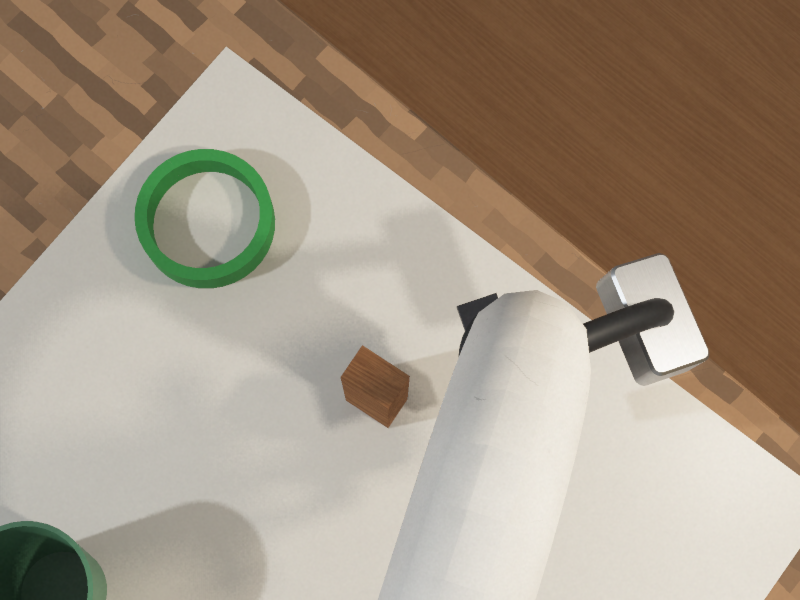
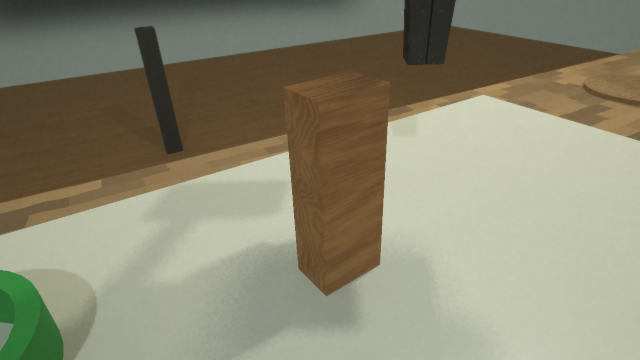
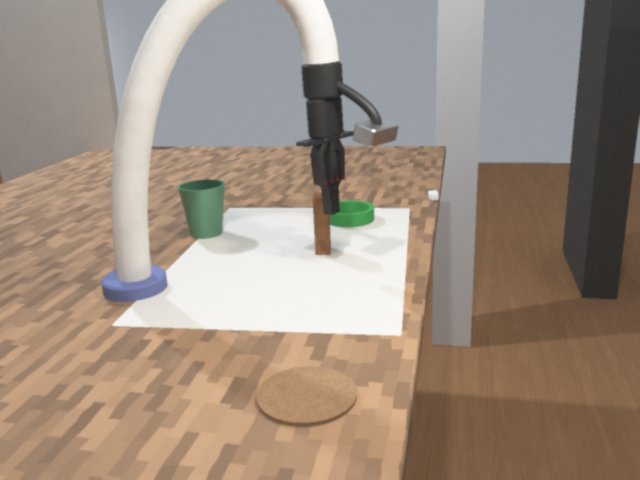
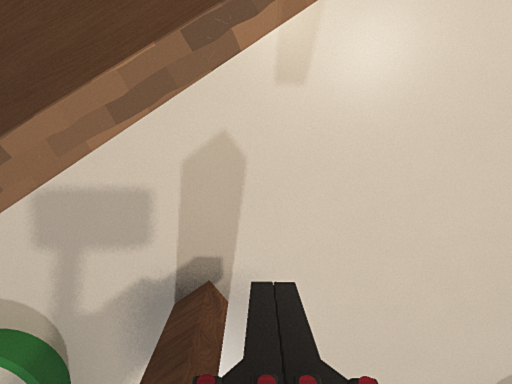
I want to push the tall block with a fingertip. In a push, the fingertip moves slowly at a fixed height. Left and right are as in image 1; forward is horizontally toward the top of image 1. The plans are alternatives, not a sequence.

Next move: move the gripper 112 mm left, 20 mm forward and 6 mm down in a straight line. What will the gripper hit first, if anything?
The tall block

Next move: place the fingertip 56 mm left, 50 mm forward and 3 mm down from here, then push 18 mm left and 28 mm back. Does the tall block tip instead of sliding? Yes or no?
Yes

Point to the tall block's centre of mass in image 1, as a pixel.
(375, 388)

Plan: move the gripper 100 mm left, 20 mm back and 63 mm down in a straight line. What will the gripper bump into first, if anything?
The tall block
